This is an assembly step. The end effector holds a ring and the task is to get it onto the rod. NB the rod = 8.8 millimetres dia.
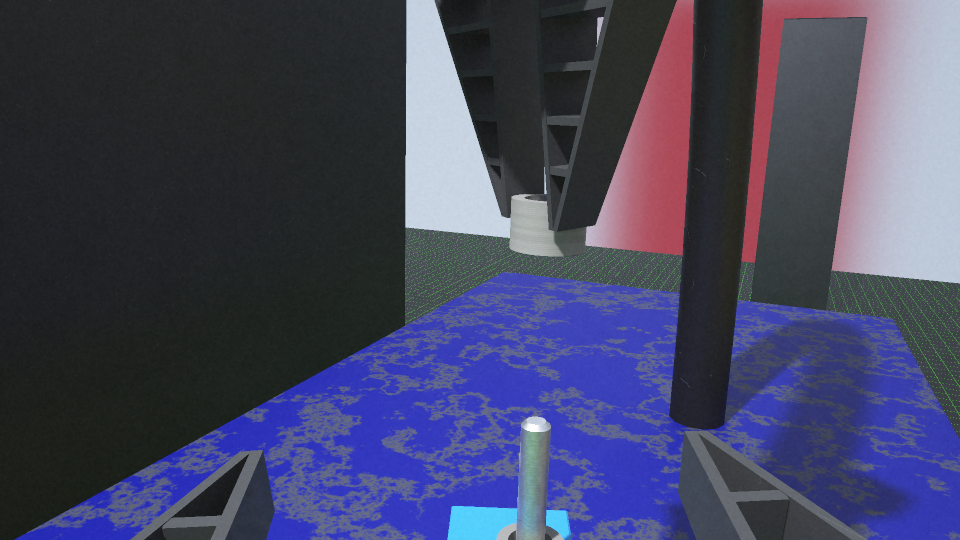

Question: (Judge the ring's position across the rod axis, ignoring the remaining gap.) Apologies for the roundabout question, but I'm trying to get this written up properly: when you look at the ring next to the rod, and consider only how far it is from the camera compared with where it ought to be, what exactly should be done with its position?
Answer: Move it farther from the camera

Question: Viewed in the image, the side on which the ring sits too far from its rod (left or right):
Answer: Right
